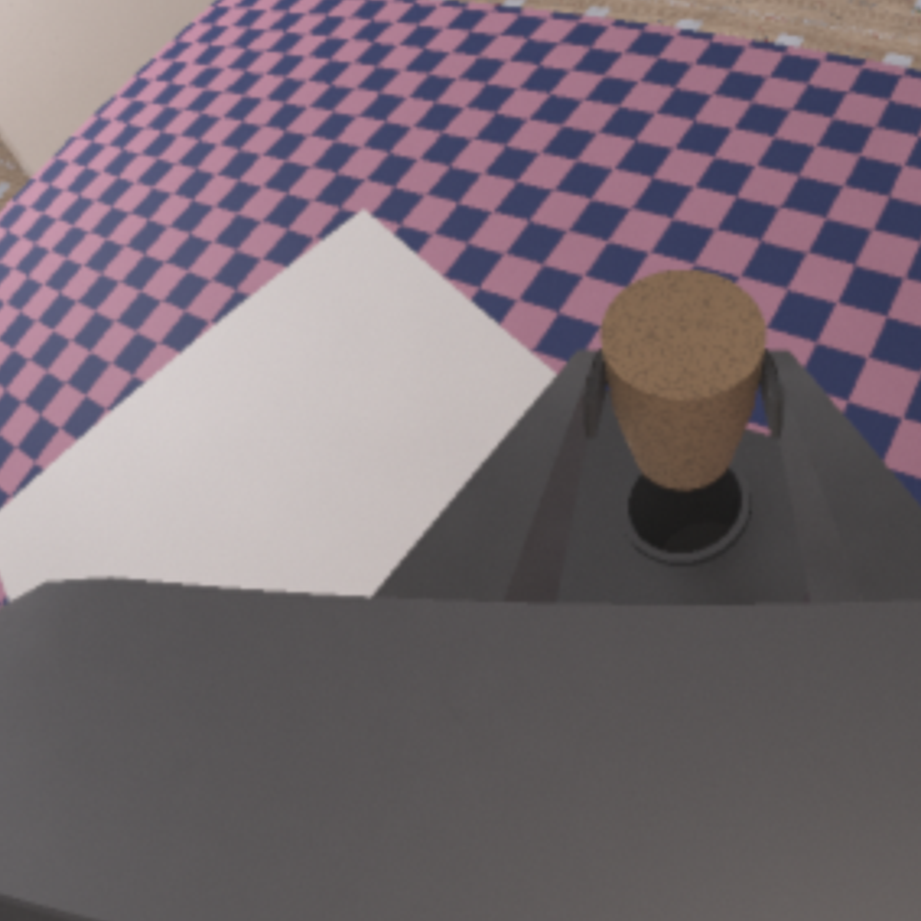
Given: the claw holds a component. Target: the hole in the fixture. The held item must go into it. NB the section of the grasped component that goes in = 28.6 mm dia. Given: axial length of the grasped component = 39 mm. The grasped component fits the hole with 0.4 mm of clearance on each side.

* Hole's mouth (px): (684, 501)
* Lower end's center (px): (683, 445)
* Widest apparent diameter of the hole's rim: 116 px
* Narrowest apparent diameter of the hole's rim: 99 px
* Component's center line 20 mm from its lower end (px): (683, 391)
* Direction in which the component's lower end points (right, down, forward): [0.00, 0.61, 0.79]
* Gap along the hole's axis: 39.9 mm
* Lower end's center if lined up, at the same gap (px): (655, 414)
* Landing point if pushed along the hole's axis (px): (709, 530)
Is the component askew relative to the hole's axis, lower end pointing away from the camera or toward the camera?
Away
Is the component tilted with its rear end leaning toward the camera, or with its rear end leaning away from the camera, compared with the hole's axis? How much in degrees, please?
Toward, 3°
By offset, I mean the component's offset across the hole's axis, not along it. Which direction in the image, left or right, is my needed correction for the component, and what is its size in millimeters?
Left, 3.6 mm
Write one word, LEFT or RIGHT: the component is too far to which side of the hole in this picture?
RIGHT
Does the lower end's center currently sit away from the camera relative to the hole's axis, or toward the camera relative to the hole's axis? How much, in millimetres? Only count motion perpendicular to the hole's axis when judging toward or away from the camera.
Toward, 10.0 mm
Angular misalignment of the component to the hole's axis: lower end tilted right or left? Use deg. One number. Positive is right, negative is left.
-9
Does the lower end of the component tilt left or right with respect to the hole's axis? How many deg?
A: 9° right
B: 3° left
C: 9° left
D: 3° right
C
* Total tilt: 9°
